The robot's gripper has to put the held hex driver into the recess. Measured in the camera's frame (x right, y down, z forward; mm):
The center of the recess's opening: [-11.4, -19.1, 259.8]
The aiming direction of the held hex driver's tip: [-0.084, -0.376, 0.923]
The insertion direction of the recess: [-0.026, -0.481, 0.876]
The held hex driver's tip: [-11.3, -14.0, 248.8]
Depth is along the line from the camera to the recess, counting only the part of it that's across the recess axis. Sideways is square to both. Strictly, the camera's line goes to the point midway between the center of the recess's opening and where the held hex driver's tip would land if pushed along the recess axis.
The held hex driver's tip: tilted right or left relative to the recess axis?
Left
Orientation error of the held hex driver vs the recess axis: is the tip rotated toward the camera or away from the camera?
Away
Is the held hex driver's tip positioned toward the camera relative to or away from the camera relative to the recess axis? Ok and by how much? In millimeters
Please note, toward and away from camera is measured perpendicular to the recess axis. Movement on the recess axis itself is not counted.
Toward, 1 mm
